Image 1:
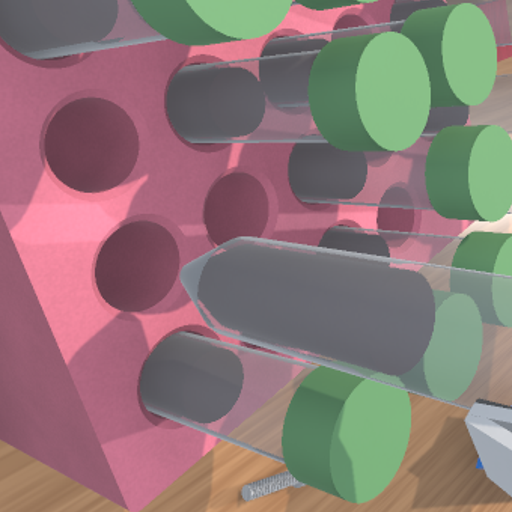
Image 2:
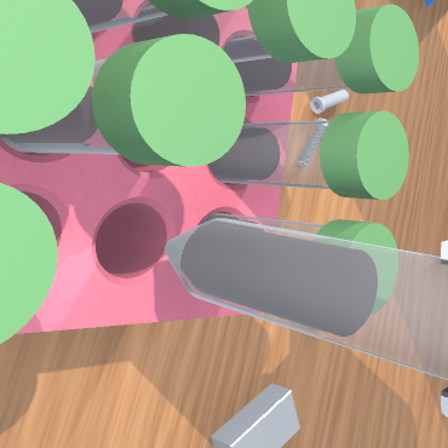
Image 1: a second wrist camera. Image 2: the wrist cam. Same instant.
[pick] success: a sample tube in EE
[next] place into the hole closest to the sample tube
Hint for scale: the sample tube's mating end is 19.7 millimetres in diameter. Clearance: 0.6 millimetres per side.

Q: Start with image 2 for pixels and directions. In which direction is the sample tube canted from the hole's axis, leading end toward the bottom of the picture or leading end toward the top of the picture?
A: Up
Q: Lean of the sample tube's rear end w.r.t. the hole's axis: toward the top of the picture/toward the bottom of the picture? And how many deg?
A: Down, 2 degrees
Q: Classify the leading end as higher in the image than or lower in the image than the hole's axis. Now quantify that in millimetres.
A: Lower, 0.1 mm
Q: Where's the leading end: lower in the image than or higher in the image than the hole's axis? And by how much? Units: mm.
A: Lower, 0.1 mm
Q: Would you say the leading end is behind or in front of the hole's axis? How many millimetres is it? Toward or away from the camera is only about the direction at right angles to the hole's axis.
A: In front, 0.2 mm
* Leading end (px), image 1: (189, 274)
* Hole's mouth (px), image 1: (143, 266)
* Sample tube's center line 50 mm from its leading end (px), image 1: (359, 312)
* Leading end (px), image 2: (173, 247)
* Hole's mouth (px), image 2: (136, 241)
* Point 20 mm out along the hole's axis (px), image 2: (179, 248)
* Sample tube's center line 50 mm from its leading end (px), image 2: (315, 283)
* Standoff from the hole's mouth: 17.6 mm
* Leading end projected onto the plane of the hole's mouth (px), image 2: (136, 241)
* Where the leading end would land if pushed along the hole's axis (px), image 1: (143, 266)
